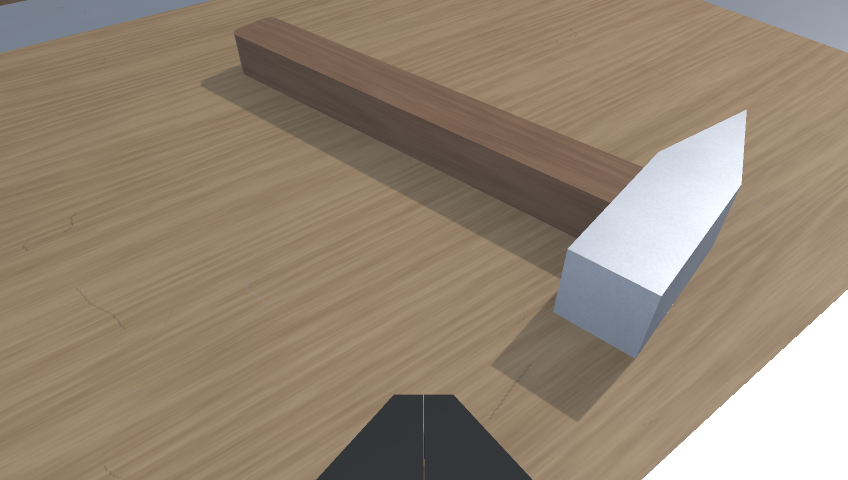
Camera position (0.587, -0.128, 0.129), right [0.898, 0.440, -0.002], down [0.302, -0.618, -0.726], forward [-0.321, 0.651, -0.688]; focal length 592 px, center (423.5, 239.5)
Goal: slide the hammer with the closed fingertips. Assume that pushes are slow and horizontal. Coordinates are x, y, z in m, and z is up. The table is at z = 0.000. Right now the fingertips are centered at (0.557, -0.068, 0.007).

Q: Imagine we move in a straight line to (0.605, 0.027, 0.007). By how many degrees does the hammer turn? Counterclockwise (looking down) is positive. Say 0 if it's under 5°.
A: 37
